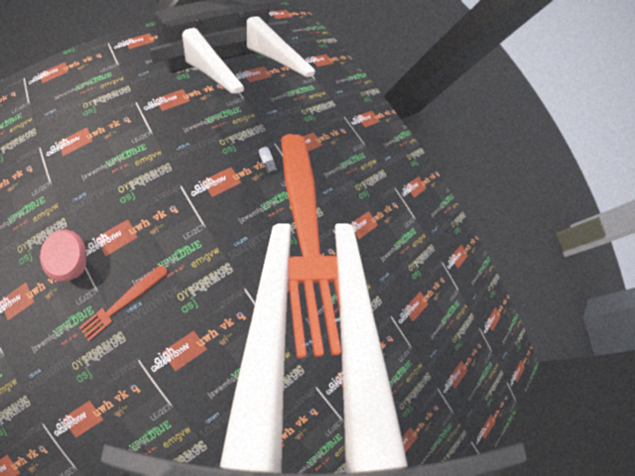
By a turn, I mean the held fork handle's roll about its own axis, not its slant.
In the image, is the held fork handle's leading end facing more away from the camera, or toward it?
away
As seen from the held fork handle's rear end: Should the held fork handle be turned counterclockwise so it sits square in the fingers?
yes
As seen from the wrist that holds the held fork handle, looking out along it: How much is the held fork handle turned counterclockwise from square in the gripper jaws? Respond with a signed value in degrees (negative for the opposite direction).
-7
